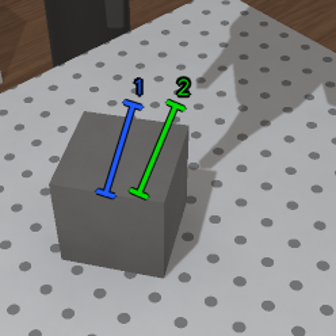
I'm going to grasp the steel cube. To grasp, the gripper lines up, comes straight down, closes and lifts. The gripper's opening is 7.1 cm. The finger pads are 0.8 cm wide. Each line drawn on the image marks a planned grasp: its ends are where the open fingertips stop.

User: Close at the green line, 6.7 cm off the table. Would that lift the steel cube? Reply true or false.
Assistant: false
